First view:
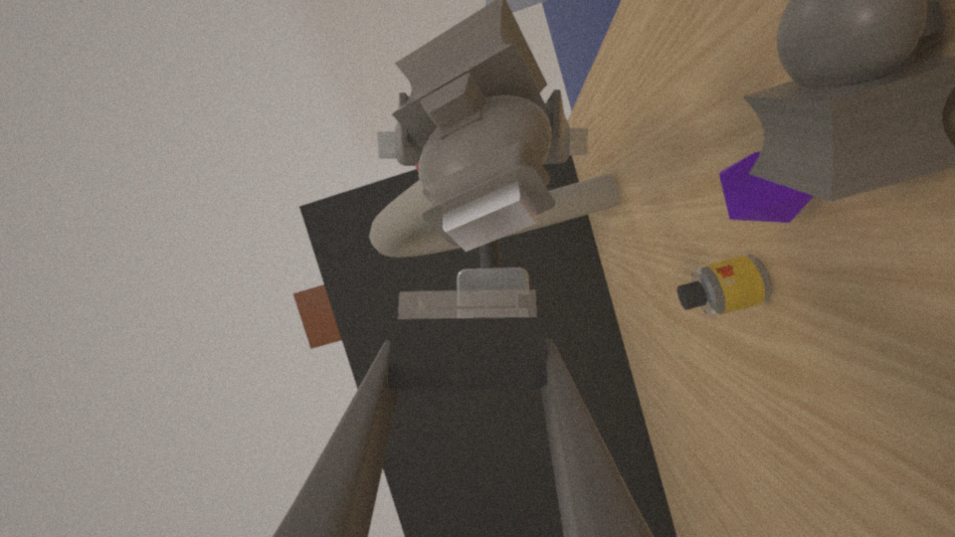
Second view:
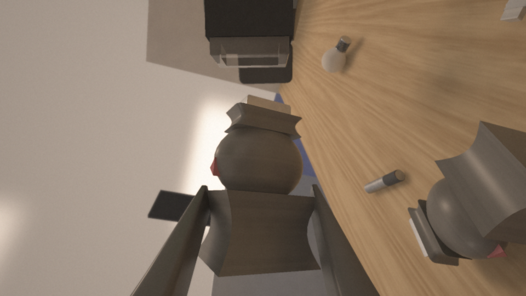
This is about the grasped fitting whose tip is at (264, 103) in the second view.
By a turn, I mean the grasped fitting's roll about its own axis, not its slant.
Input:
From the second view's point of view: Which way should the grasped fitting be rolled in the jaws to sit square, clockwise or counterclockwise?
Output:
counterclockwise
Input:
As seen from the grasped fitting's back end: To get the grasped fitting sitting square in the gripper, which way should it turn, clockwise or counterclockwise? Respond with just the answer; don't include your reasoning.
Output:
counterclockwise
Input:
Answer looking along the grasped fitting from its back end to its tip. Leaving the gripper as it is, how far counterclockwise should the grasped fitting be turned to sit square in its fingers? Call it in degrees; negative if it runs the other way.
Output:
+28
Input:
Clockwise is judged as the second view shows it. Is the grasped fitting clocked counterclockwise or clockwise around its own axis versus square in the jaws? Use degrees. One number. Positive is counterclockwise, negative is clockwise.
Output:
-28
